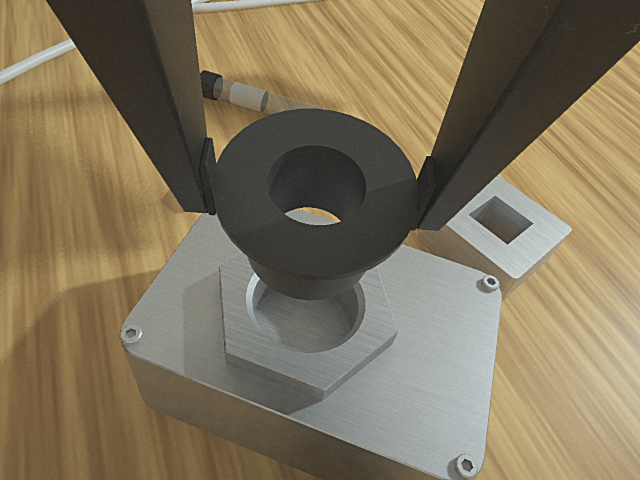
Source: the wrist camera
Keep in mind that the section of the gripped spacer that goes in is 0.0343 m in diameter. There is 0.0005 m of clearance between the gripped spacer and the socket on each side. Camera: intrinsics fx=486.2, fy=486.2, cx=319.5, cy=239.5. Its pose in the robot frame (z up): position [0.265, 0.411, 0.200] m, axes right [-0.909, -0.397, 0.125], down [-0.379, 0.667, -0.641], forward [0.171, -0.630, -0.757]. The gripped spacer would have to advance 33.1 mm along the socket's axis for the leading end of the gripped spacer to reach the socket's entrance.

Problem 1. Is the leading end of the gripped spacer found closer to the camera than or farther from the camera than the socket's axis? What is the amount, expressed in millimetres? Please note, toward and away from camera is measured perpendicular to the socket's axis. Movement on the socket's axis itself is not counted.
4 mm closer
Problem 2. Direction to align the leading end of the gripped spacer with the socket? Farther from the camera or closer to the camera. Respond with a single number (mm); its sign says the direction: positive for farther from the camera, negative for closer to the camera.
4
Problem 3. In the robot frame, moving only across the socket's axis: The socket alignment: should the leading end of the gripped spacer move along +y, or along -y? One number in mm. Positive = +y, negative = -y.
-5
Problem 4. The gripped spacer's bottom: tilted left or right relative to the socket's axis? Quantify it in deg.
1° right
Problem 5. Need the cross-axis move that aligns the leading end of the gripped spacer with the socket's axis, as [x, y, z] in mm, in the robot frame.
[-0.9, -4.5, 0.0]
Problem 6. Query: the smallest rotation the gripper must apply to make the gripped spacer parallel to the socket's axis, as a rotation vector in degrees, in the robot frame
[10, 2, 0]
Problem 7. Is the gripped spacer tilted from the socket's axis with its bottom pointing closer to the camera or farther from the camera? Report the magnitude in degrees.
10° farther
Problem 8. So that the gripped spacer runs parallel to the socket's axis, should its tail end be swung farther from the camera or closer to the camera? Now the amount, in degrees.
10° farther
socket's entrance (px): (306, 298)
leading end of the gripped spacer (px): (309, 241)
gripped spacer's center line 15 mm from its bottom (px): (313, 210)
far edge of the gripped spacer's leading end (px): (318, 191)
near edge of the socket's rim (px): (298, 345)
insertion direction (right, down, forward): [-0.12, 0.64, 0.76]
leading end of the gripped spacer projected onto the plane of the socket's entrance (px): (298, 307)
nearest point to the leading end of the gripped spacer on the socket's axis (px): (319, 231)
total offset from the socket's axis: 5 mm
